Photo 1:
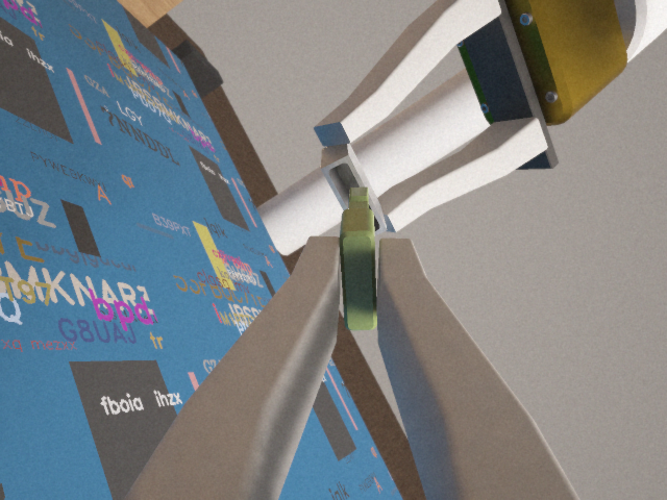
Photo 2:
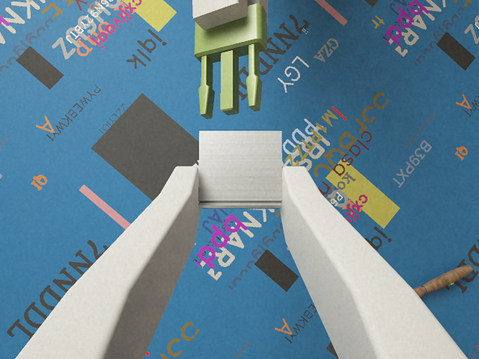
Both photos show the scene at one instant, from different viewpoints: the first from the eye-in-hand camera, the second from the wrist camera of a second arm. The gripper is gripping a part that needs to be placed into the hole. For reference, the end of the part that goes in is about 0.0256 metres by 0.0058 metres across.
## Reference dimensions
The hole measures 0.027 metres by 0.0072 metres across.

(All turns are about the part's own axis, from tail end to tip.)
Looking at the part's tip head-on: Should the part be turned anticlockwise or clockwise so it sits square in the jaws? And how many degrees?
Anticlockwise, 4 degrees
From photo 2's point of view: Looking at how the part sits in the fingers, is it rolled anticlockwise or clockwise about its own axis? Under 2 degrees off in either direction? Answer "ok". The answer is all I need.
Clockwise
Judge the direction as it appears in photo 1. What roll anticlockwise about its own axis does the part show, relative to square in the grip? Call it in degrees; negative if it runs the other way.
4
